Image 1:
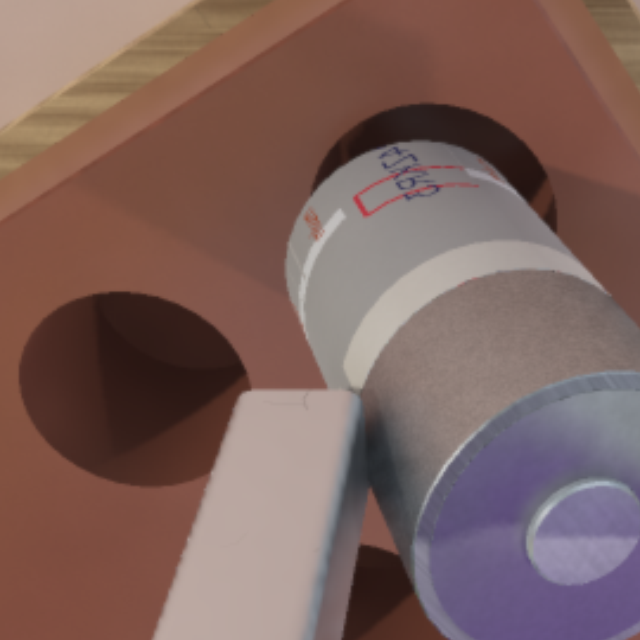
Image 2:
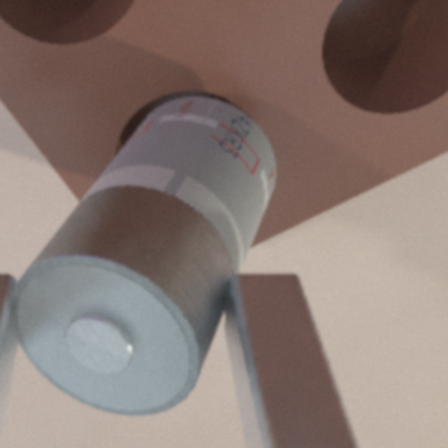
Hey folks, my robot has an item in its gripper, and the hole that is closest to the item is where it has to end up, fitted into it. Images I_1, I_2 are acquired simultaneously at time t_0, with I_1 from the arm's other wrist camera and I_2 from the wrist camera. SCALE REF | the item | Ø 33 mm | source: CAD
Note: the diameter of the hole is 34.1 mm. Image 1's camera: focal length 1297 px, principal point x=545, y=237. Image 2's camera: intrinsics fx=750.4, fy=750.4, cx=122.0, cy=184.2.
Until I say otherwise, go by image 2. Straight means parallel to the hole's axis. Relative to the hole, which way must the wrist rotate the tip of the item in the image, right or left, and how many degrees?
Left, 21 degrees

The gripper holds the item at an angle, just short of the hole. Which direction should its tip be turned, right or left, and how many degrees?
Left, 21 degrees

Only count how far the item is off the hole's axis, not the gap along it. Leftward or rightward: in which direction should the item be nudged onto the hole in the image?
Leftward

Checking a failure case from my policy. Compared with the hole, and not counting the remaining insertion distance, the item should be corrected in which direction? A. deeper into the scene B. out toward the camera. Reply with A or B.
A

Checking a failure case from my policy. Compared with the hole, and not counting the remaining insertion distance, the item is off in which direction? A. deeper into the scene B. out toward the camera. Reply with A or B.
B

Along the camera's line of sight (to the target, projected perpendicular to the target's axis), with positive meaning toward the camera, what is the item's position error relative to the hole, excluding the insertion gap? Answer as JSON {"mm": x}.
{"mm": 1.5}
